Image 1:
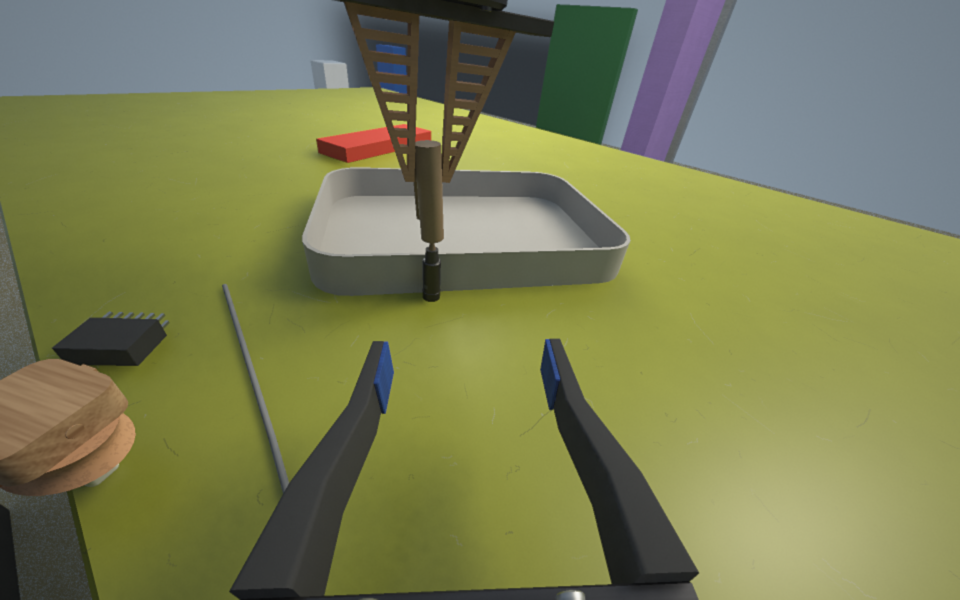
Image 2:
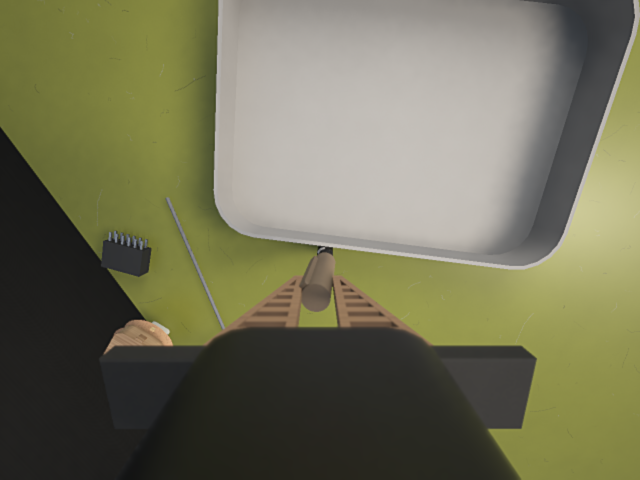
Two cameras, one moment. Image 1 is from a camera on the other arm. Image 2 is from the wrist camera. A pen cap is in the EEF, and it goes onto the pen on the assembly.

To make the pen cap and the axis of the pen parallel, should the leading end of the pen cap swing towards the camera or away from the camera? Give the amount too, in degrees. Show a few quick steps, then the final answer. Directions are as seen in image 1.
Leading end at (432, 238)
50 mm back along its center line: (427, 149)
If it were straight, that would be at (433, 149)
The difference has a component of 0.2 px towards the camera
At about 0.53 px/mm, that's 0.2 / 0.53 = 0.4 mm
Its rear end leans asin(0.4 / 50) = 0° that way
So: 0°

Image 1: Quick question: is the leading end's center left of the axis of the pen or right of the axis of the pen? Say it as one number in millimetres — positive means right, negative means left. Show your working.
Leading end at (432, 238), pen at (432, 241)
Gap along the axis ≈ 2.3 mm
Pushed straight on, it lands at (432, 241)
Its miss has a component of 0.5 px right
Scale that way ≈ 1.69 px/mm
Offset = 0.5 / 1.69 = 0.3 mm
So: 0.3

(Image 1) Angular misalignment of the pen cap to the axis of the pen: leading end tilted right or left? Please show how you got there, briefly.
Leading end at (432, 238)
50 mm back along its center line: (427, 149)
If it were straight, that would be at (433, 149)
The difference has a component of 6.0 px left
At about 1.99 px/mm, that's 6.0 / 1.99 = 3.0 mm
Its rear end leans asin(3.0 / 50) = 3° that way, so its leading end points right
So: Right
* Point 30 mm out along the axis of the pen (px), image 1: (432, 192)
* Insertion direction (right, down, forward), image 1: [-0.09, 0.80, 0.59]
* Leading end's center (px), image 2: (324, 262)
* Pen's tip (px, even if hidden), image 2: (324, 260)
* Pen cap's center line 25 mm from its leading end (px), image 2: (321, 276)
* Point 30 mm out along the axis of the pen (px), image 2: (323, 277)
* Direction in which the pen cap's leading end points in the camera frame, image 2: [0.10, -0.22, 0.97]
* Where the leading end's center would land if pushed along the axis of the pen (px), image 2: (324, 261)

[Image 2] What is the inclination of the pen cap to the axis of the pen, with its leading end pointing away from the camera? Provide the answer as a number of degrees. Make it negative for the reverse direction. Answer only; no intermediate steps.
0
